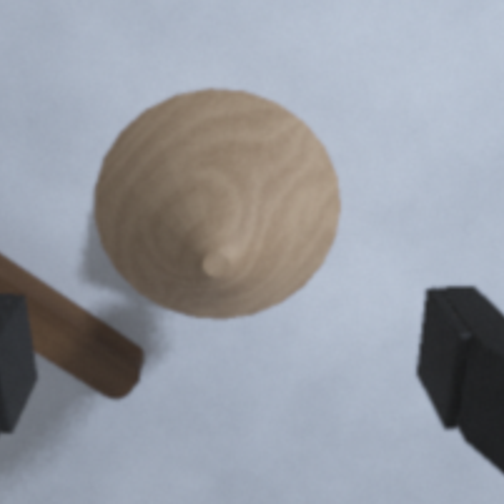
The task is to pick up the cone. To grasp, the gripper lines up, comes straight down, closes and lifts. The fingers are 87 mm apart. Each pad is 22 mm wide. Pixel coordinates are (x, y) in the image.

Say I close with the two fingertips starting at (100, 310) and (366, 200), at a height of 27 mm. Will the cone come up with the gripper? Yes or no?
No
